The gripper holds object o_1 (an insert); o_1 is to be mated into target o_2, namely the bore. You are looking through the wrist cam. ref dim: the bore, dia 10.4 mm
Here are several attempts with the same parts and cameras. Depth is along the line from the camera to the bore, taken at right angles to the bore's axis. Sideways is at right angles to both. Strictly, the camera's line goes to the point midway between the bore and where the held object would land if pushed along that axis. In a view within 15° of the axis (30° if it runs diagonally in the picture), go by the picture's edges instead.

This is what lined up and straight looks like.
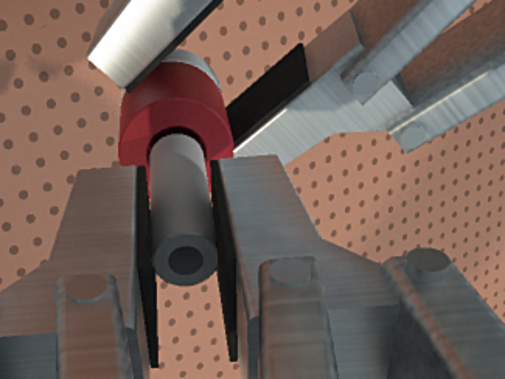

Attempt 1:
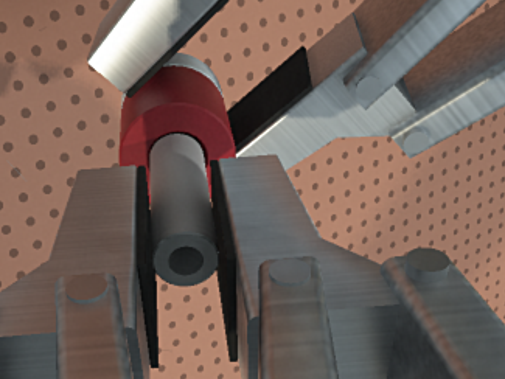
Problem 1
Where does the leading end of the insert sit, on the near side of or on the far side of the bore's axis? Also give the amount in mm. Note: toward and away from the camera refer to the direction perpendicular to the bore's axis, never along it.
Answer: near side, 0.3 mm
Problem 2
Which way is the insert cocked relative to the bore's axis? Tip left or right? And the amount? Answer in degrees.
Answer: 0°
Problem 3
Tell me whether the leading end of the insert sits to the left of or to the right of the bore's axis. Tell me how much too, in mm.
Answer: left, 0.2 mm
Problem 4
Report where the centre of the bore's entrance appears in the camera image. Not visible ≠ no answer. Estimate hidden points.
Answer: (177, 159)

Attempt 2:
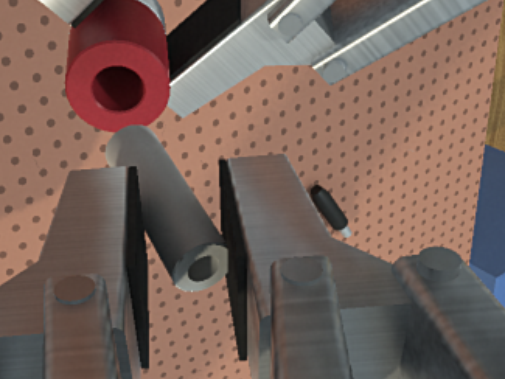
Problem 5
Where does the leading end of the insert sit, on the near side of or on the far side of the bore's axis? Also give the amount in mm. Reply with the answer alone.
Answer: near side, 3.6 mm
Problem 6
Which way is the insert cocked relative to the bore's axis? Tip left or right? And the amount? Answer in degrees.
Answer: left, 19°
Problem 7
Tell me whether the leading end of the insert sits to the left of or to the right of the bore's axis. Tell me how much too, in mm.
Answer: right, 2.5 mm
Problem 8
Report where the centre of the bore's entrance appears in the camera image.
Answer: (118, 90)

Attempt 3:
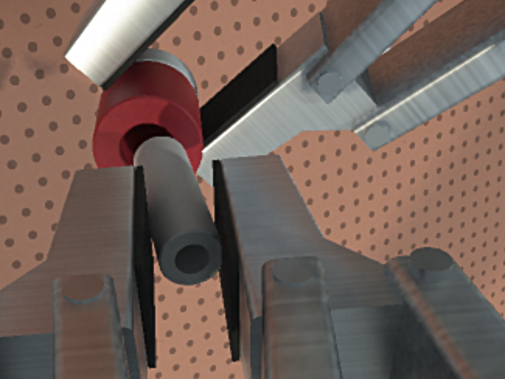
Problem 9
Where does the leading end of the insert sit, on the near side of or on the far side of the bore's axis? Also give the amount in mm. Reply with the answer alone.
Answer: near side, 1.7 mm
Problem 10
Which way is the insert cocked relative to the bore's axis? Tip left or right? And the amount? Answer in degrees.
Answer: left, 8°
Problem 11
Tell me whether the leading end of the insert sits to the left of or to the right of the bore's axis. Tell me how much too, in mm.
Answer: right, 2.3 mm
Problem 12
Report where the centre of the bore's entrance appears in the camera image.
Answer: (147, 149)

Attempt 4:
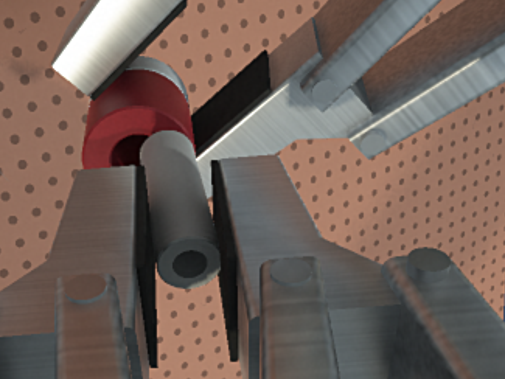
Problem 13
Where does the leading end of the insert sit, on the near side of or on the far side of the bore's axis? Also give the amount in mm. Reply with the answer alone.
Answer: near side, 3.0 mm
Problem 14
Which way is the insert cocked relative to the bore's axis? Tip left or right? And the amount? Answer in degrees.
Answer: left, 4°
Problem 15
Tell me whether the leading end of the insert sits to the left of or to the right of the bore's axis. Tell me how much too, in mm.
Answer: right, 5.1 mm
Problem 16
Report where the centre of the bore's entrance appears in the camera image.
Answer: (139, 161)

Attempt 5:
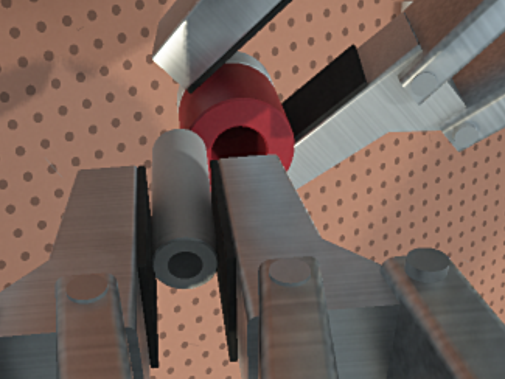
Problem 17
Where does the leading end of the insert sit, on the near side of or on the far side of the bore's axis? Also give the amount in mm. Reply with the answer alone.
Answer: near side, 4.6 mm
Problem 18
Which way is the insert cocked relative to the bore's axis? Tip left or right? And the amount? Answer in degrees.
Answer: right, 2°
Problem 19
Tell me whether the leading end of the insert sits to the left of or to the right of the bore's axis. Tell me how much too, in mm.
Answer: left, 10.8 mm
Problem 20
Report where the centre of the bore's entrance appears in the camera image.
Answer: (238, 153)

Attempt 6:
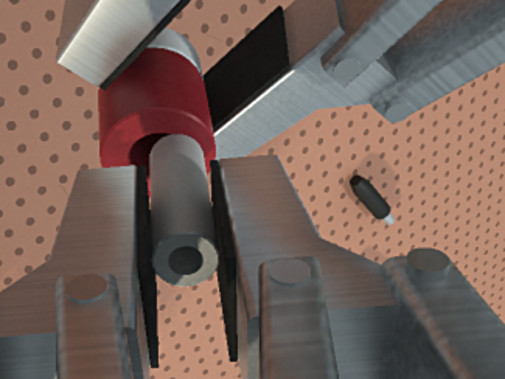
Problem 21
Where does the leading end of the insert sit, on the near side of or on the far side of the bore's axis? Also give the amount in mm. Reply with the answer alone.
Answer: near side, 0.2 mm
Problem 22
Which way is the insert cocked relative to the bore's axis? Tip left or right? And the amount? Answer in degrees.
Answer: right, 1°
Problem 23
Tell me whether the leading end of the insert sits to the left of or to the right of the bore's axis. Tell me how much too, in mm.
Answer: right, 3.2 mm
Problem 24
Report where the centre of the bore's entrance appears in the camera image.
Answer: (158, 157)

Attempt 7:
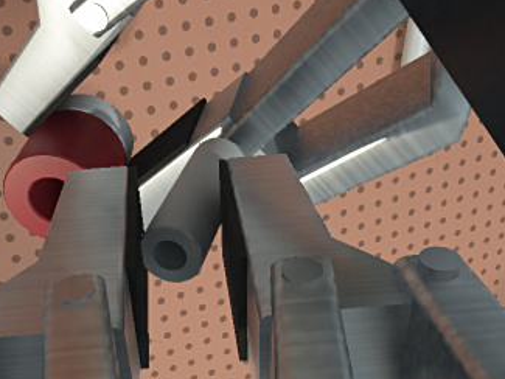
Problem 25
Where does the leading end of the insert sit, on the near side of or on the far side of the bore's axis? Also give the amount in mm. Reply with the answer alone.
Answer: near side, 22.3 mm
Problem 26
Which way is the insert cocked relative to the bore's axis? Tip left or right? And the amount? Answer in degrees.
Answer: right, 8°
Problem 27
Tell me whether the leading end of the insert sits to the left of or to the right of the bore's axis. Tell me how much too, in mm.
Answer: right, 26.0 mm
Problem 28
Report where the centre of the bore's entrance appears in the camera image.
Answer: (54, 201)
